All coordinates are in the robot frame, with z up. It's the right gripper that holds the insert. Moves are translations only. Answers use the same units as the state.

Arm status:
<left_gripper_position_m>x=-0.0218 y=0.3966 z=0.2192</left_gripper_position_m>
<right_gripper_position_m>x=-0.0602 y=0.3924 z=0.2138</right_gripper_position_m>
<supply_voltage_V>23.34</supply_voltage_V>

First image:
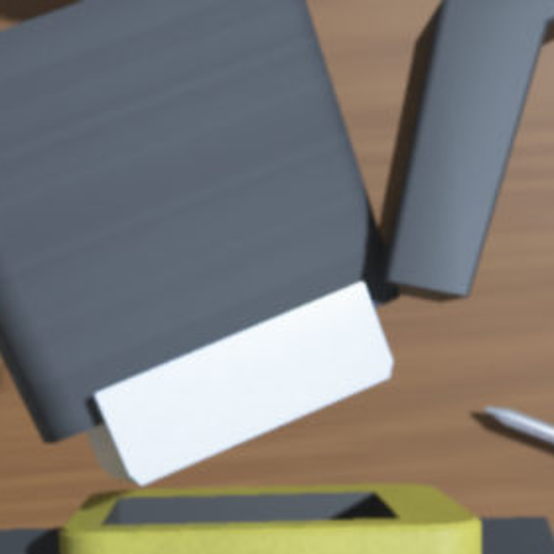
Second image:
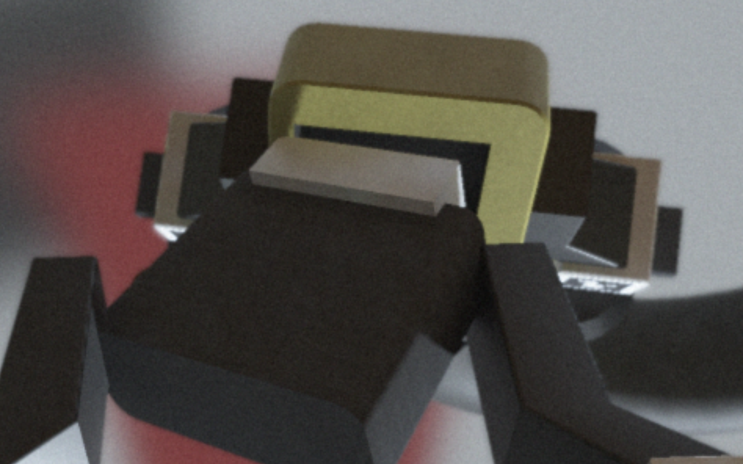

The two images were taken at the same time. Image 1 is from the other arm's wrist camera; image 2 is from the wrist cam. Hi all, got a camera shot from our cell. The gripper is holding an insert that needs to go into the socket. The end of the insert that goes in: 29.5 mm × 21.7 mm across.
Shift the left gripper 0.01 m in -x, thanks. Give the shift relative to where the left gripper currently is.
x=-0.0100 y=0.0000 z=0.0000
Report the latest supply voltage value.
23.34 V
